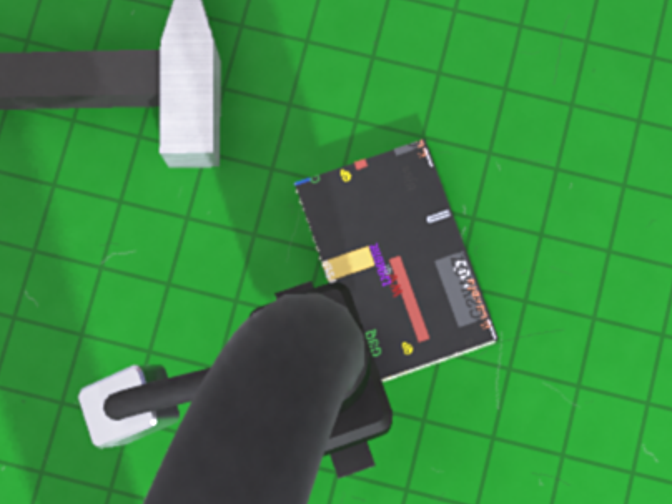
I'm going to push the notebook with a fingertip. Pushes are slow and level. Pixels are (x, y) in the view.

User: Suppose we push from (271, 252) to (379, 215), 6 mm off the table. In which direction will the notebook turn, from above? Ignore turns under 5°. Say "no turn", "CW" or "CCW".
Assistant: CW
